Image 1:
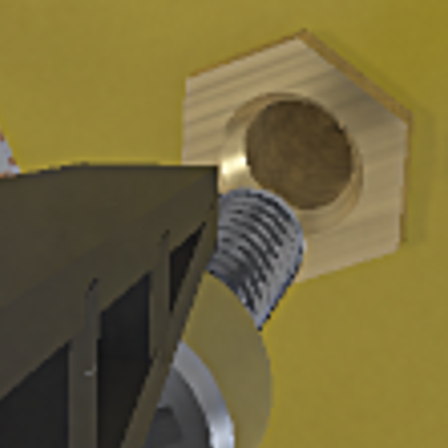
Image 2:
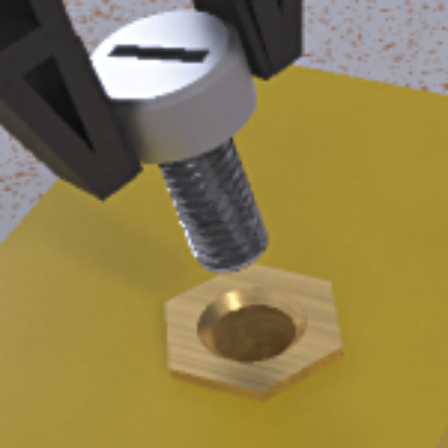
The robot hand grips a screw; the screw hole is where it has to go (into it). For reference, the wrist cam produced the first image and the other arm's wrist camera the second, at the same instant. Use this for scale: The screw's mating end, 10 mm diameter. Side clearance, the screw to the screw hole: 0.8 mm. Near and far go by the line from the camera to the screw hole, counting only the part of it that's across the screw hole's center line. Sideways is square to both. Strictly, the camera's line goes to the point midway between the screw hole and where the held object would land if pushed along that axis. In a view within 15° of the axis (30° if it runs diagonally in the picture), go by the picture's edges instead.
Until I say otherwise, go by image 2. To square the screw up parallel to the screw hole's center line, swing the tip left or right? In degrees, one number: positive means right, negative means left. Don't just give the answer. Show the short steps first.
Tip at (233, 249)
30 mm back along its center line: (159, 57)
If it were straight, that would be at (203, 49)
The difference has a component of 44.4 px left
At about 8.72 px/mm, that's 44.4 / 8.72 = 5.1 mm
Its back end leans asin(5.1 / 30) = 10° that way, so its tip points right
=> -10
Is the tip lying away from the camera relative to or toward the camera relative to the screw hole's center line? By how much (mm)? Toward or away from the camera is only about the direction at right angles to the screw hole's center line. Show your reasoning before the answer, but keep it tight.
Image 2: tip at (233, 249), screw hole at (252, 323)
Image 1: tip at (253, 239), screw hole at (290, 164)
Let g be the gap along the axis, d the offset away from image 2's camera, and s the offset to the right in image 2
s ≈ -1.1 mm
In image 2 it looks 9.9 mm out along the axis: 0.74 g + 0.67 d = 9.9
In image 1 it looks 1.5 mm across the axis (right is positive): 1.0 d + 0.05 s = 1.5
Solving: g = 12.0 mm, d = 1.6 mm
=> Away, 1.6 mm
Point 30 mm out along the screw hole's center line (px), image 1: (124, 376)
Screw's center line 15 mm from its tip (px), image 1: (185, 330)
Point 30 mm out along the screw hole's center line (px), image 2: (225, 141)
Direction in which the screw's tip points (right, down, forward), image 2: [0.20, 0.66, 0.73]
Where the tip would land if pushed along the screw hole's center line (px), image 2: (243, 317)
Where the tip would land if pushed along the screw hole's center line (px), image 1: (308, 166)
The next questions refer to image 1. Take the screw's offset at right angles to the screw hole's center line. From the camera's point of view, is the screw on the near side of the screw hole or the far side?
The near side.
